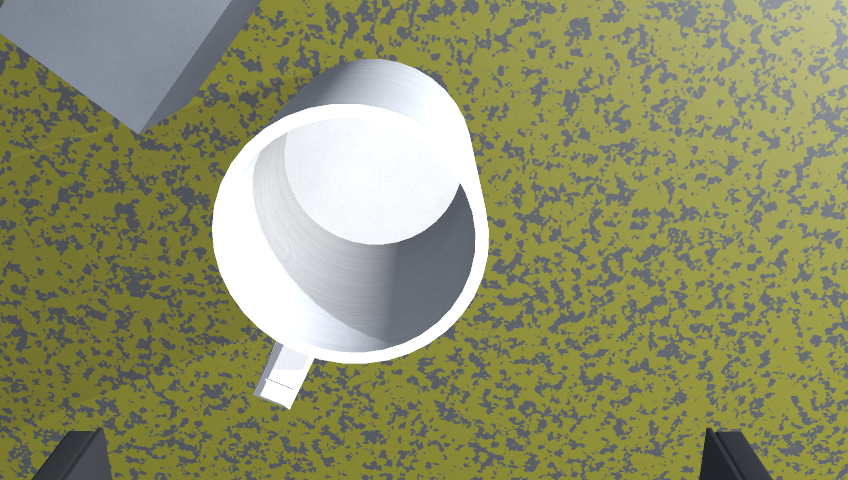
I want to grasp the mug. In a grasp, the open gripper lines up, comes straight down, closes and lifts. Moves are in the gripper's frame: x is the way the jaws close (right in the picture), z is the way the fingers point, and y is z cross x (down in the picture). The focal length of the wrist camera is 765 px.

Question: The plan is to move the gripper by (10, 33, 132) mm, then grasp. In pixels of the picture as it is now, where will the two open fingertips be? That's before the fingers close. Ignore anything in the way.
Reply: (314, 297) and (587, 296)

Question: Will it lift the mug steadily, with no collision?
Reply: No.

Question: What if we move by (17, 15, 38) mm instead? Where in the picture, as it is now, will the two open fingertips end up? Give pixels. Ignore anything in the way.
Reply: (272, 405) and (713, 405)

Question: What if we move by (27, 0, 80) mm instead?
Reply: (344, 262) and (705, 262)
